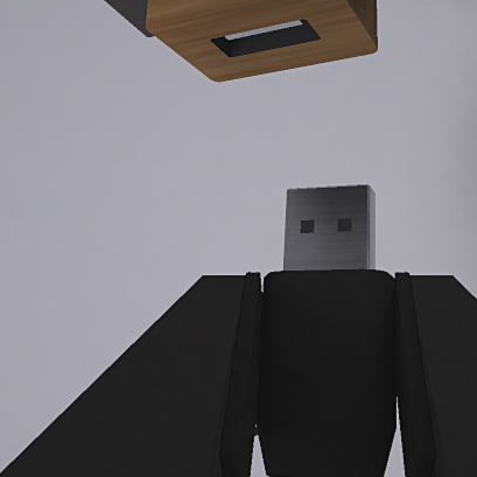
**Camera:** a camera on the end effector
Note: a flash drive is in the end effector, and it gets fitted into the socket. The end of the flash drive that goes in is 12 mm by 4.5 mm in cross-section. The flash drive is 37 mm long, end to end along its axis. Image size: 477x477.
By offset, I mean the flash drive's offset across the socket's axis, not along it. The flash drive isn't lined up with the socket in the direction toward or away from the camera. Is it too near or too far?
Too far

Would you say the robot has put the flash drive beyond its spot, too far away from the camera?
Yes

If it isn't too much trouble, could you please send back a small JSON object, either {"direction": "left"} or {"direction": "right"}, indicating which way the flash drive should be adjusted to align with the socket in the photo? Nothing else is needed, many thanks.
{"direction": "left"}

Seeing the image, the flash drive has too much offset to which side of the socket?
The right

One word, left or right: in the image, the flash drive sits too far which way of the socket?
right
